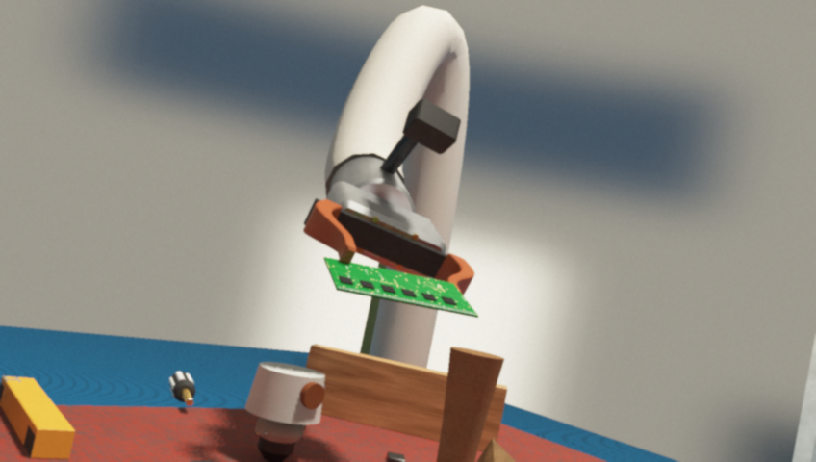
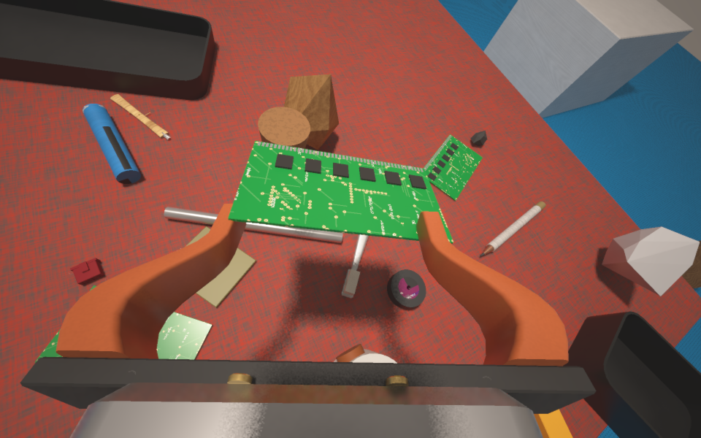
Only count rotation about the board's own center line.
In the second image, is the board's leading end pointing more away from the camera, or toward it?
away

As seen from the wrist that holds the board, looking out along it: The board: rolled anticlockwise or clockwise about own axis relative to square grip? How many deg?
10 deg clockwise
